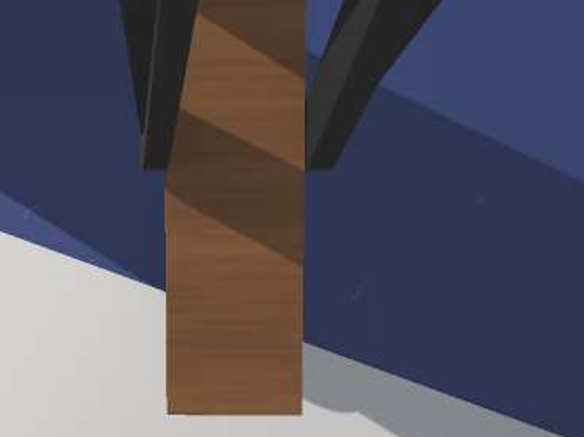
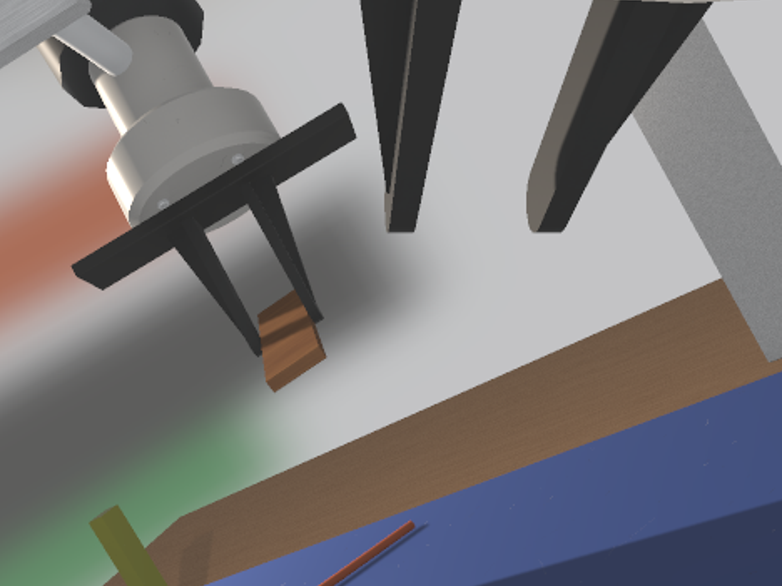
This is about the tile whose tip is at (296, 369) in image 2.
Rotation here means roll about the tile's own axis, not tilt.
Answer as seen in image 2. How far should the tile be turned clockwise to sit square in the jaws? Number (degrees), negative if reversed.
4.2
